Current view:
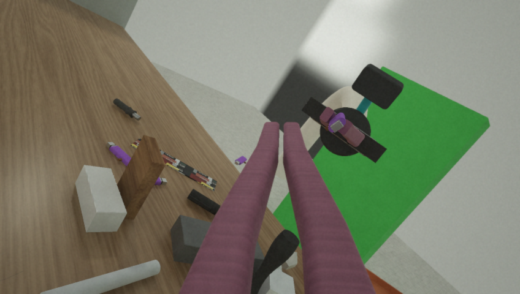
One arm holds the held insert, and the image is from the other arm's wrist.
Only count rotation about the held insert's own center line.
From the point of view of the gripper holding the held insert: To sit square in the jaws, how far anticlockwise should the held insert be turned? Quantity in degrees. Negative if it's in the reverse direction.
-18
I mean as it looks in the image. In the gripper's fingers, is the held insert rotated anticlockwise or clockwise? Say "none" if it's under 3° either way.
clockwise
